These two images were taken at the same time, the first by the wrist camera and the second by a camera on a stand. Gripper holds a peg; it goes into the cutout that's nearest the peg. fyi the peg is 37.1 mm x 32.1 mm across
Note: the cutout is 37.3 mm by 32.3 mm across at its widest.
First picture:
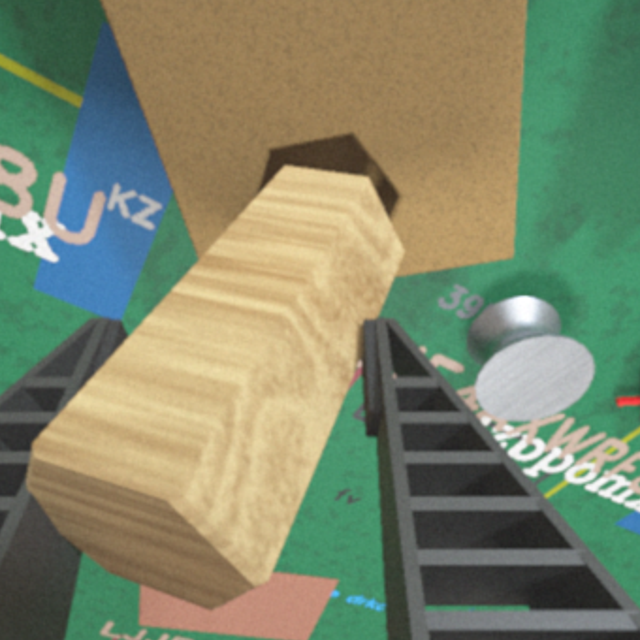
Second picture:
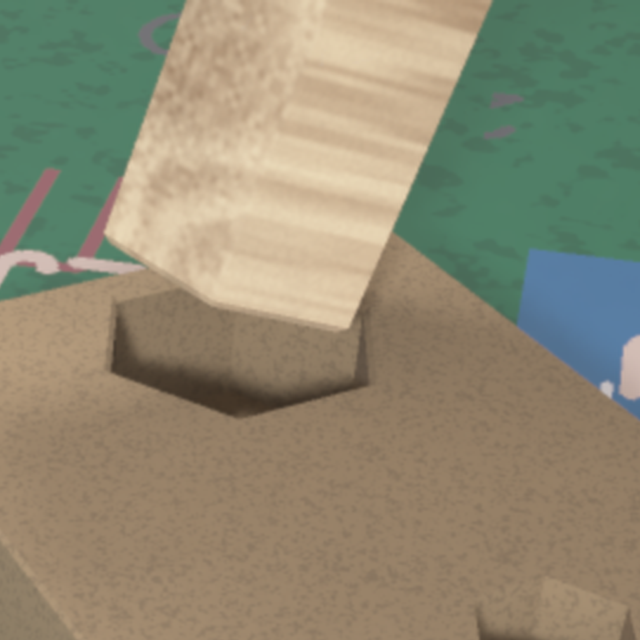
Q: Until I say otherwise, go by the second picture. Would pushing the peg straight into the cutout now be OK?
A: No. Tilt the peg's back end 16° left and 11° towards the camera, pivoting on its tip. Twist it 11° counterclockwise, as seen from its back end. Move the peg 0.2 cm right and 0.2 cm towards the camera. Then push it straight in.

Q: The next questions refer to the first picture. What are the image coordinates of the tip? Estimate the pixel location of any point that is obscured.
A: (327,236)

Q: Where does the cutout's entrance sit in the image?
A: (323,211)

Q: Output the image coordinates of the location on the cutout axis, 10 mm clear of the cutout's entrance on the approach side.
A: (323,229)

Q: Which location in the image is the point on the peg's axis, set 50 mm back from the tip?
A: (234,383)

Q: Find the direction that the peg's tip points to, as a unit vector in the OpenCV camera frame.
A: [0.32, -0.66, 0.68]

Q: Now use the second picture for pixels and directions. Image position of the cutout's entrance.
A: (239,337)

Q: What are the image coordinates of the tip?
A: (232,269)

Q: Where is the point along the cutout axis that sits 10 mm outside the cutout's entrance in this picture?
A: (246,267)

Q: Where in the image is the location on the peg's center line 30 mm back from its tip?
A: (325,36)

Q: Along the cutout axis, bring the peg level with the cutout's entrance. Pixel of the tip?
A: (227,330)

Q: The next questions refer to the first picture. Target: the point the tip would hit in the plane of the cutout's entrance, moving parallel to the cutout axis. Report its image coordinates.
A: (327,219)
